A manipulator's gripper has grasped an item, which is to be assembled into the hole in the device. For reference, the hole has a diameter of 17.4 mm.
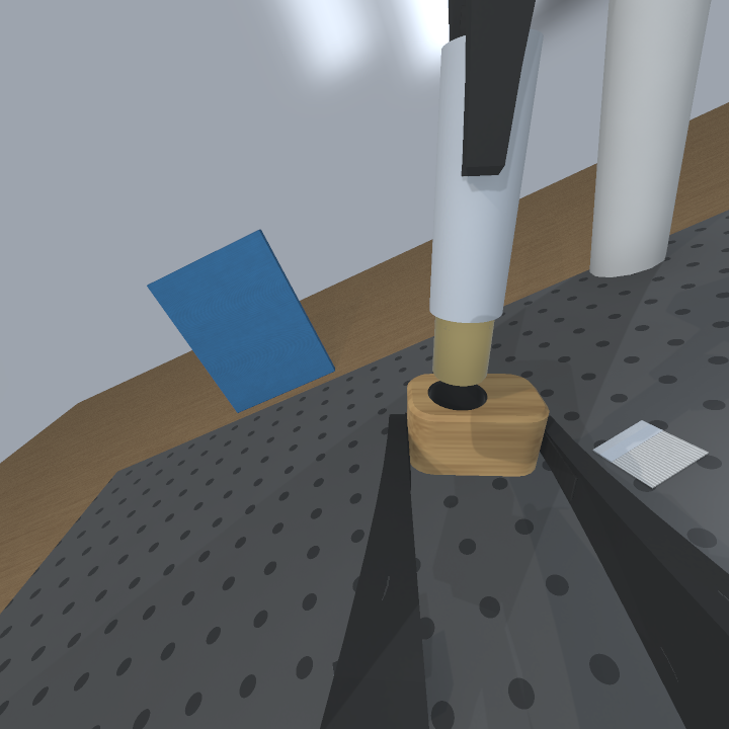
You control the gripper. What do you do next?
It's lined up and straight, so guide it straight in.
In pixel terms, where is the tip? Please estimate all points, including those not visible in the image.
x=459, y=372
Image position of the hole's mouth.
x=457, y=393
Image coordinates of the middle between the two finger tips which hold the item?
x=471, y=174
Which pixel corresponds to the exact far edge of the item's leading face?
x=460, y=361
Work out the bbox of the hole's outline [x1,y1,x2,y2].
[429, 379, 485, 409]
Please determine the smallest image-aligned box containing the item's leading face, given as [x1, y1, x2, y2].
[433, 361, 485, 386]
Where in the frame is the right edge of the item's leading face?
x=485, y=375
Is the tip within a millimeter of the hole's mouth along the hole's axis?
no
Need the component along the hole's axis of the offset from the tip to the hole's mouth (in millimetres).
7.5 mm
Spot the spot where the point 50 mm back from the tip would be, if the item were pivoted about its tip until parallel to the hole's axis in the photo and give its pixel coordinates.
x=476, y=197
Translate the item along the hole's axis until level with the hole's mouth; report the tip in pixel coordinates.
x=457, y=393
